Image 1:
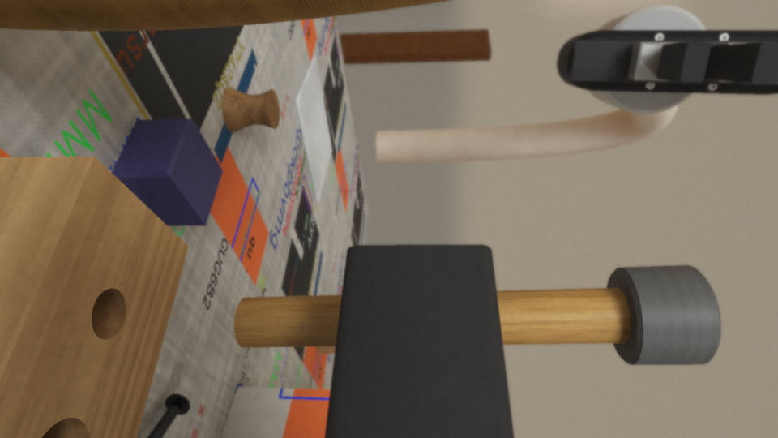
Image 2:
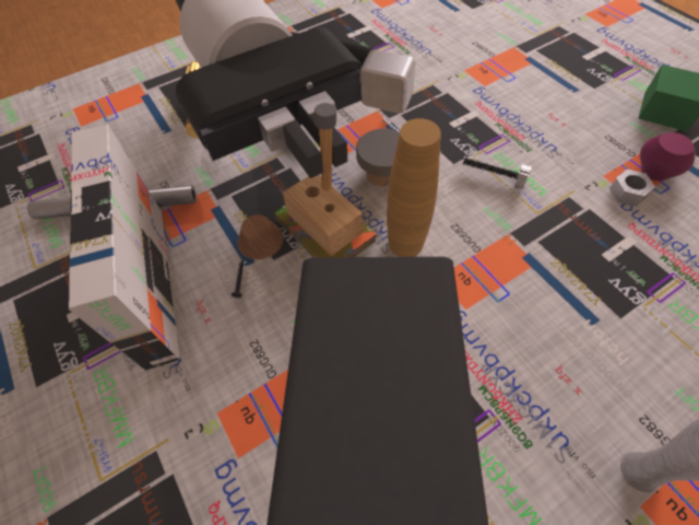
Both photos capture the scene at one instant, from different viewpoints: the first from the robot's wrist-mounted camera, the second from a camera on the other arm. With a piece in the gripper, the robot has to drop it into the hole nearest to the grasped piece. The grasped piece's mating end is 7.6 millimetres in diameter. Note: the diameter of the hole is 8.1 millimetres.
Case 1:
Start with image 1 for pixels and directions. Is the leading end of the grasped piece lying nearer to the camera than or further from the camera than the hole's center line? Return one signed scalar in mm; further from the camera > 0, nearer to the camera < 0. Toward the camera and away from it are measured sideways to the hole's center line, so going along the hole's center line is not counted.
-0.3
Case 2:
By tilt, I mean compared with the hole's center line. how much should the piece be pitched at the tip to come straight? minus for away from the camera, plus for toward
+3°
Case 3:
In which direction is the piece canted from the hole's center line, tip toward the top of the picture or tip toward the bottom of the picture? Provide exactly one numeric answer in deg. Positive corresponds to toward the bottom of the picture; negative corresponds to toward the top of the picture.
2
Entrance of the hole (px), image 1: (109, 313)
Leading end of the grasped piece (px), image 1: (245, 322)
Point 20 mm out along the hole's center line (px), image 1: (230, 316)
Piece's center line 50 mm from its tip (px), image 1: (583, 315)
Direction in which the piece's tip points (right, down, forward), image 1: [-0.99, 0.05, 0.13]
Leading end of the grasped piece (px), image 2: (326, 186)
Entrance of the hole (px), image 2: (329, 207)
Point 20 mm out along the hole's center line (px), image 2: (327, 189)
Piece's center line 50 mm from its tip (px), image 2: (325, 129)
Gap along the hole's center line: 22.6 mm
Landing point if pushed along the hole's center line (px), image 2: (328, 207)
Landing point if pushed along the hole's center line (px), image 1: (107, 319)
